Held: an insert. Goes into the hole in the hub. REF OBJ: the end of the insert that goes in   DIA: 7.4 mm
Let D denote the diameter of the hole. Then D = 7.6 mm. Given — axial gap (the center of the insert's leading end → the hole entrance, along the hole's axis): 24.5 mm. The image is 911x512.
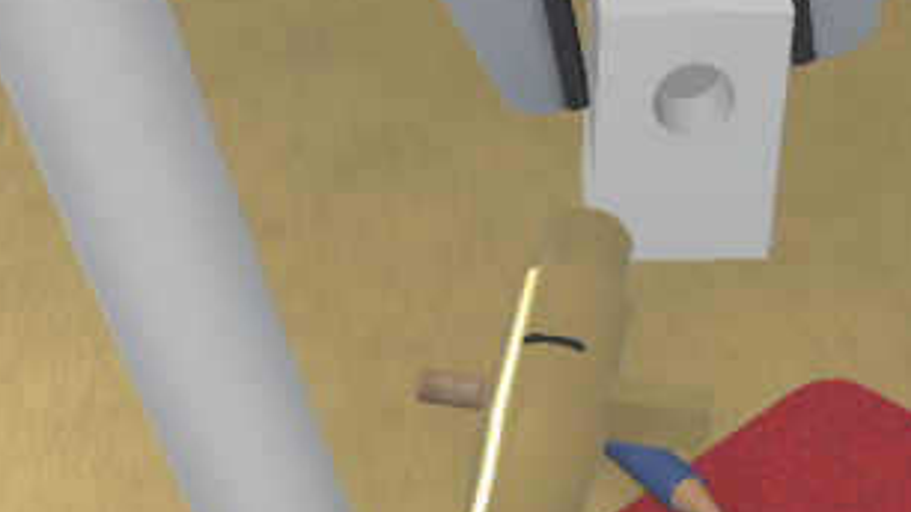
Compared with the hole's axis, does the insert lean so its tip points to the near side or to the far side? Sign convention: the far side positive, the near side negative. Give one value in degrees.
-10.3

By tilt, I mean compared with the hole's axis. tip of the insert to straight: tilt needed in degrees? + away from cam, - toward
+10.3°

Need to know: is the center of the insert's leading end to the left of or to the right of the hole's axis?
left

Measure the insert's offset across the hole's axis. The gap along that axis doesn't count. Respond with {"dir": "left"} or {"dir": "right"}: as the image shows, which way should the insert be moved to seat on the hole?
{"dir": "right"}

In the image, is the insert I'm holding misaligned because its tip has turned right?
Yes

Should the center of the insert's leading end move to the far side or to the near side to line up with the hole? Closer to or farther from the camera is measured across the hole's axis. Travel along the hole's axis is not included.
far side

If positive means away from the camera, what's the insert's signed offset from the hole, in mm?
-3 mm
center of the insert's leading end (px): [588, 238]
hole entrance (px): [694, 101]
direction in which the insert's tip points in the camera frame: [0.19, -0.79, 0.59]
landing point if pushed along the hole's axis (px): [571, 92]
